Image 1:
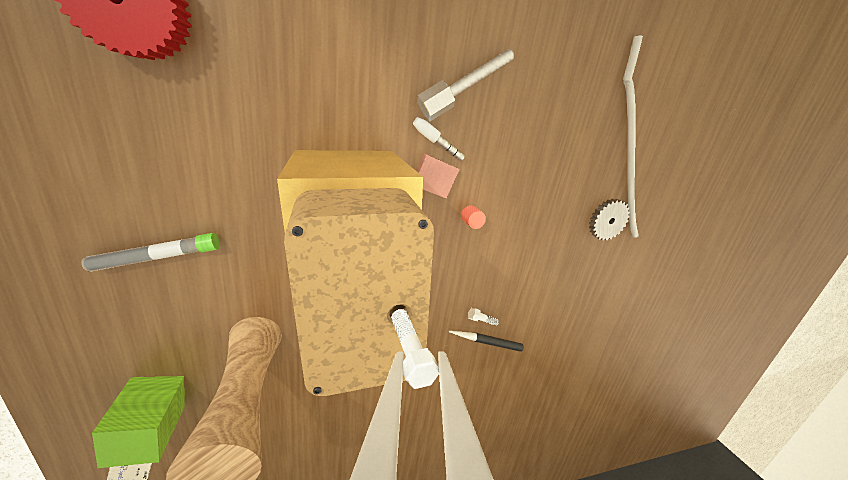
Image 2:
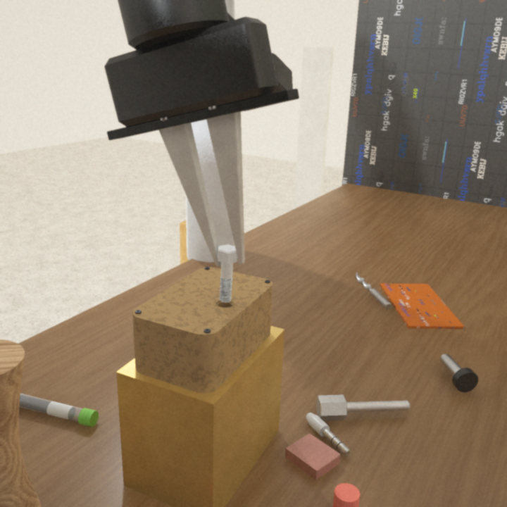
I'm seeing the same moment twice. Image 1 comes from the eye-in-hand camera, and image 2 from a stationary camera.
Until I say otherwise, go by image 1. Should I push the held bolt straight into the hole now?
No. Swing the held bolt's tail end 2 degrees left, pivoting on its leading end. Move the held bolt 1.3 mm away from the camera. Then slide it straight in.
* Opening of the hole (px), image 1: [399, 314]
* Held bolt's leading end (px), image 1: [399, 315]
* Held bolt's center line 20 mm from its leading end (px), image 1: [411, 344]
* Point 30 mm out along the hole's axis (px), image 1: [414, 359]
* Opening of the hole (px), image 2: [225, 303]
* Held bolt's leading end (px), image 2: [225, 299]
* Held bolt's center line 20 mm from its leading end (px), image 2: [226, 272]
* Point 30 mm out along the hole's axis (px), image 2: [225, 261]
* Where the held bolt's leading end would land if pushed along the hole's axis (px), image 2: [225, 302]
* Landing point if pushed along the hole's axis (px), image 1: [398, 312]
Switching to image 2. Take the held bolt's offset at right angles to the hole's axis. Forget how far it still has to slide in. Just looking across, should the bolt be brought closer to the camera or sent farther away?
closer
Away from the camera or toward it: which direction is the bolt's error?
Away from the camera.
